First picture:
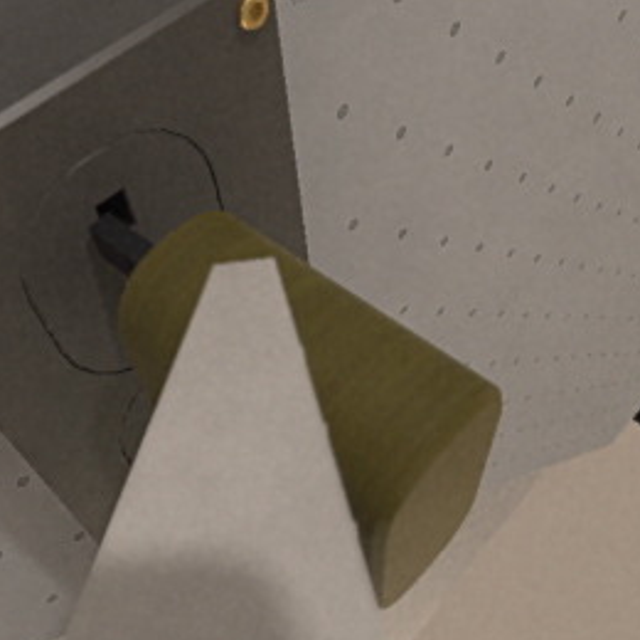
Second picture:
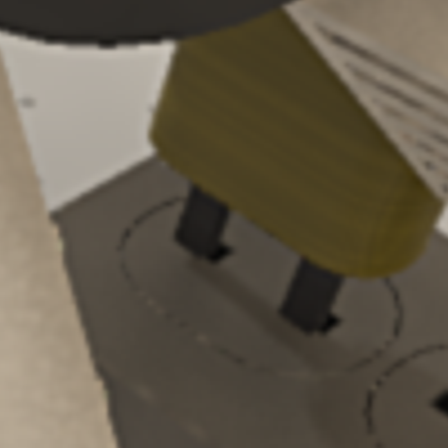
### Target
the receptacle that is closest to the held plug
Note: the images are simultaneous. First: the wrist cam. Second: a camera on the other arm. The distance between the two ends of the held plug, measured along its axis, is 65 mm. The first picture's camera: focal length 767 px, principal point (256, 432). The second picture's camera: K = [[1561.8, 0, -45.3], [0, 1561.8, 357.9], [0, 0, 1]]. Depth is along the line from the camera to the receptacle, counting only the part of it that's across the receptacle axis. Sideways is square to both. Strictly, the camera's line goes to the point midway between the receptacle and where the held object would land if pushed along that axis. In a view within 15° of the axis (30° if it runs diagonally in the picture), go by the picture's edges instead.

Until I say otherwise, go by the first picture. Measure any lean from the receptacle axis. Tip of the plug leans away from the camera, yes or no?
No
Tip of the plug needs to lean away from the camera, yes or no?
Yes
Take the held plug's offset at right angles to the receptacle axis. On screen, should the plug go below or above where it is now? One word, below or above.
above
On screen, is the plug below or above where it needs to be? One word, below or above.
below
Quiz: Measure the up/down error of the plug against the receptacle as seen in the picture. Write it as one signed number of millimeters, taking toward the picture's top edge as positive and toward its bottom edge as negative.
-3.5 mm
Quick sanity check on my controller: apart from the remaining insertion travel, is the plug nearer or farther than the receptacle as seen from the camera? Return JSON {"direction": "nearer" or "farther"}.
{"direction": "nearer"}
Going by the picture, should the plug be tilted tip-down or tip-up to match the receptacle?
tip-up
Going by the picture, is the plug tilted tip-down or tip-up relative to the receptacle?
tip-down
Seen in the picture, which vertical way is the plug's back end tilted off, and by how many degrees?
Up, 6°
